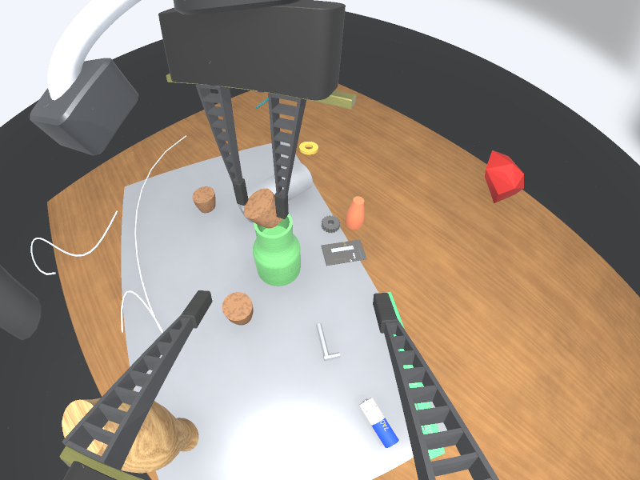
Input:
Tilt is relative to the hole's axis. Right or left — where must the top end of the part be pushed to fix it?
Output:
It must be pushed to the right.
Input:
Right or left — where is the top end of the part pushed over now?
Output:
It is pushed over to the left.
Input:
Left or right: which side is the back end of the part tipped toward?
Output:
Left
